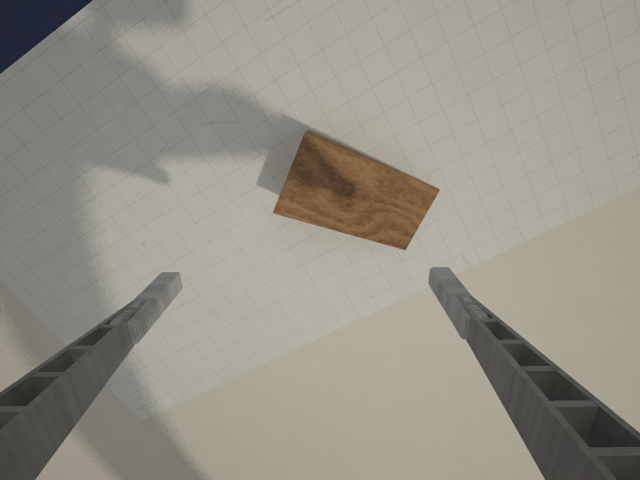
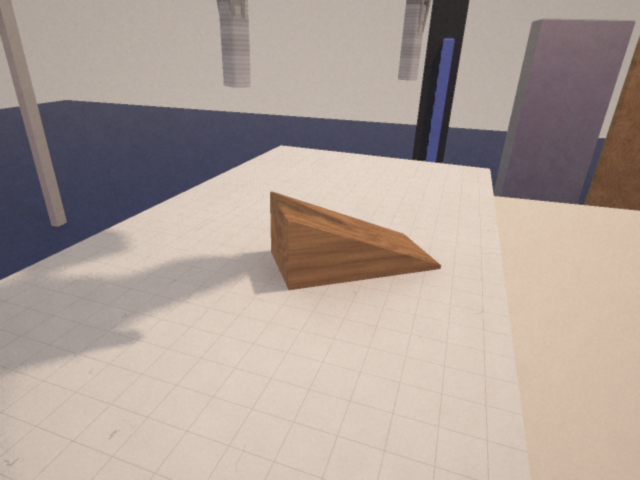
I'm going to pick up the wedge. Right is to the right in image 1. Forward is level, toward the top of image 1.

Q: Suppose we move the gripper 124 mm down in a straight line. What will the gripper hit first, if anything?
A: The wedge
